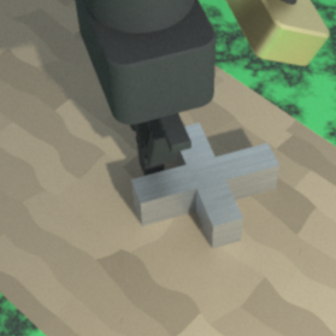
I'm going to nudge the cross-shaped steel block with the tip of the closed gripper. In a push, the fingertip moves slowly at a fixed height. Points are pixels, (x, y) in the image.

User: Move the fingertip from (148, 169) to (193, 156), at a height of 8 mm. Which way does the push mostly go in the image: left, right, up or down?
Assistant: right

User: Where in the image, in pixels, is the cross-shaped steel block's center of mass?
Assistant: (205, 184)

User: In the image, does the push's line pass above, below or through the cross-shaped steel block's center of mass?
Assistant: Above it

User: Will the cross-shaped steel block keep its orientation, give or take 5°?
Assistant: No.
